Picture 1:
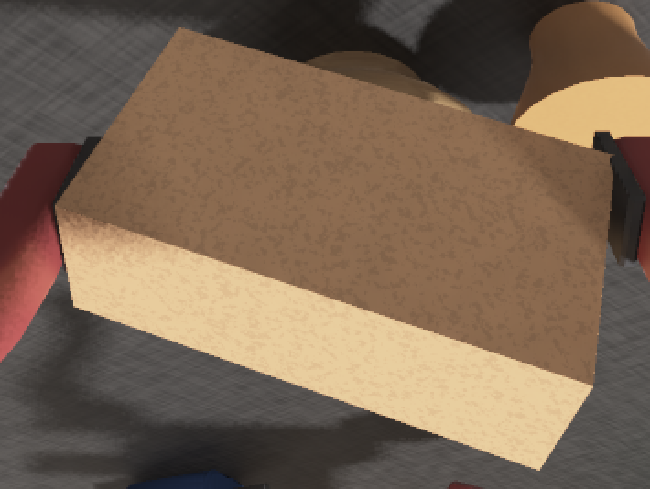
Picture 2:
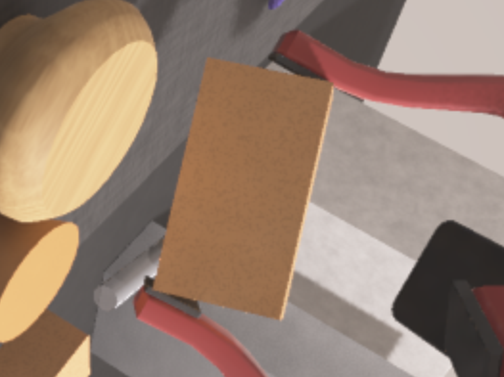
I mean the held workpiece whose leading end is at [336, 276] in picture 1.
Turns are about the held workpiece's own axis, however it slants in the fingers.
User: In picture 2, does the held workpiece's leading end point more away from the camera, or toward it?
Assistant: Toward
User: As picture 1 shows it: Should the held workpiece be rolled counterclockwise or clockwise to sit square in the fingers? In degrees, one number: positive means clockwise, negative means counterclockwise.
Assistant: -17
